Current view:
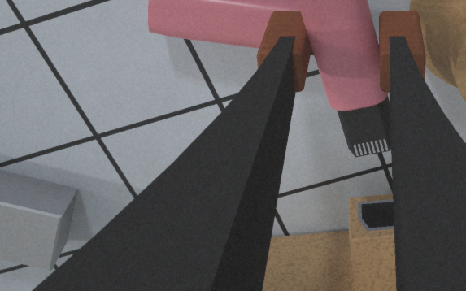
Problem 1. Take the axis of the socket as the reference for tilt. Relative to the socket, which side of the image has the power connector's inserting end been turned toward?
Right
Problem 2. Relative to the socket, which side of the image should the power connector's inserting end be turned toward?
Left
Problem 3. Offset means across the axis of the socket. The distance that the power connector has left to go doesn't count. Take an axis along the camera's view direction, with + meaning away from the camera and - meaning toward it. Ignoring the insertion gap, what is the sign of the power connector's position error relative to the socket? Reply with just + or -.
-
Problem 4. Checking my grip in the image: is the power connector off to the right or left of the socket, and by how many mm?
Left, 1 mm
